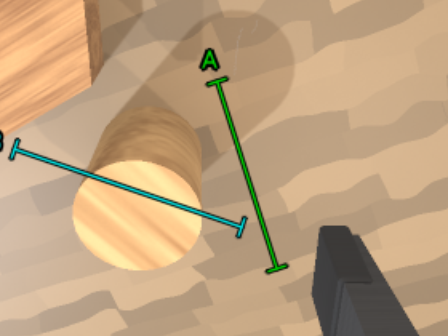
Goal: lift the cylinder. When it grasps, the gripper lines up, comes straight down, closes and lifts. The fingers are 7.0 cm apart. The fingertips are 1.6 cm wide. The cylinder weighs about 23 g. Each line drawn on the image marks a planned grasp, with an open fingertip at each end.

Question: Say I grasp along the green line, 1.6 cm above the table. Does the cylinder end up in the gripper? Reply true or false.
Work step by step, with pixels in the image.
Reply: Open fingertips: (217, 81) and (276, 268)
Way in: clear.
Between the pads: nothing. They close 0.5 cm to the side of it.
Answer: false
